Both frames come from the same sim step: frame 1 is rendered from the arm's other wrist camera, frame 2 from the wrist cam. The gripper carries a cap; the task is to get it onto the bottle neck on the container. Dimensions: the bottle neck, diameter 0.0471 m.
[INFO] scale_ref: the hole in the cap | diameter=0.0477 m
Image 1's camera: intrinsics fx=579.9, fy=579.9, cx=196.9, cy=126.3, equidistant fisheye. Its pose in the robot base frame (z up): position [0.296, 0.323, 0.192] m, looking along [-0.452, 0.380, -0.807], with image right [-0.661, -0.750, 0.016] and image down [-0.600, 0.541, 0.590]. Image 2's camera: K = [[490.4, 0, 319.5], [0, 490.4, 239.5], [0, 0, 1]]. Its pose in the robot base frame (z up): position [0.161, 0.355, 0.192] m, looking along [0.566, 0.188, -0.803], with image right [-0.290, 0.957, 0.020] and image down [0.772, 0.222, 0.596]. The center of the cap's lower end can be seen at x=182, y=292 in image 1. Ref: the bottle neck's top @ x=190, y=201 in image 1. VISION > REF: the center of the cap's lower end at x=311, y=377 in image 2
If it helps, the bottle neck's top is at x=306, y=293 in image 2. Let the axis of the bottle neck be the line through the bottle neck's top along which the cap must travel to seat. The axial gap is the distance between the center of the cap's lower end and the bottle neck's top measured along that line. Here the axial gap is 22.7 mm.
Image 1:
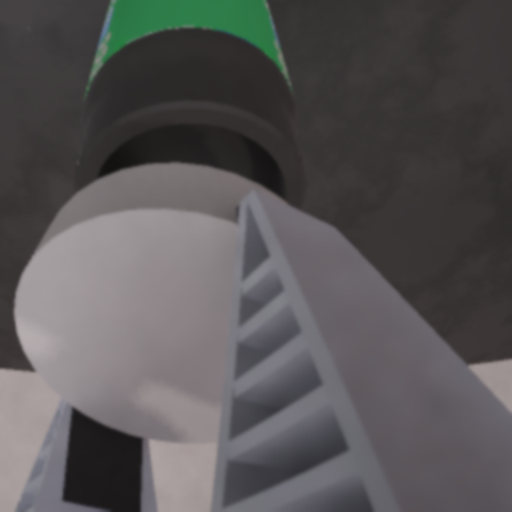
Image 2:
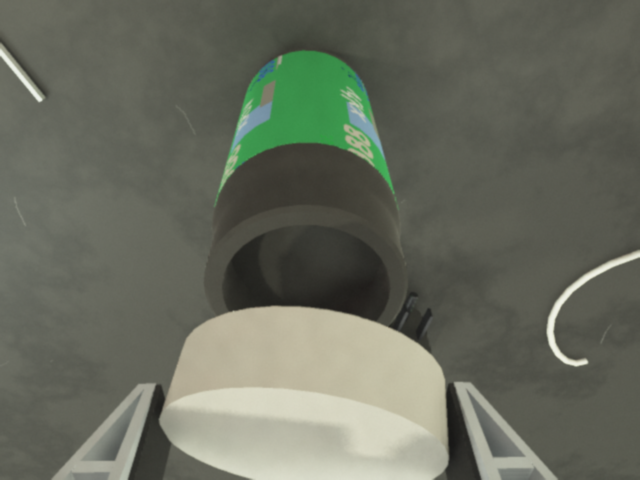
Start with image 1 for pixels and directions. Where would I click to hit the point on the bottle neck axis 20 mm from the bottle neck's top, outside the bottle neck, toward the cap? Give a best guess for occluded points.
x=191, y=280

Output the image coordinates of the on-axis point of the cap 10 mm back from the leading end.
x=174, y=332

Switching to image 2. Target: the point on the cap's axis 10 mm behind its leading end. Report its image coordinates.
x=304, y=429

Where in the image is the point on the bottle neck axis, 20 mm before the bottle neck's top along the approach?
x=306, y=362

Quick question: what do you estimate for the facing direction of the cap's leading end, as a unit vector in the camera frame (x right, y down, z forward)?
[0.12, -0.75, 0.65]

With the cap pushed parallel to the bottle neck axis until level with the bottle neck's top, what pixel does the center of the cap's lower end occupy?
x=310, y=297

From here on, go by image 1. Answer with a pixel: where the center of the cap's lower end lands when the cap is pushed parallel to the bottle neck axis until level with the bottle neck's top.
x=182, y=202

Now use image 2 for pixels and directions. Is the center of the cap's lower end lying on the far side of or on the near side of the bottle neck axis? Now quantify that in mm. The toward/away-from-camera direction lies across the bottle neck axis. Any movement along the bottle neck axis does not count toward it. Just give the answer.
1.2 mm to the far side

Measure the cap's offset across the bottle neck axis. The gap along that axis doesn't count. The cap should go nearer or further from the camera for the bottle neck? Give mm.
Nearer, 1.2 mm.

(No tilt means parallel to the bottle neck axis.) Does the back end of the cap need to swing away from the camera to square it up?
No

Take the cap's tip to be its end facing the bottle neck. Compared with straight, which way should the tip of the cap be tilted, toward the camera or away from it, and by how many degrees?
Away from the camera, 13°

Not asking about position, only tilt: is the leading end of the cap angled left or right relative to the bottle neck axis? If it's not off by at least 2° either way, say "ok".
Right
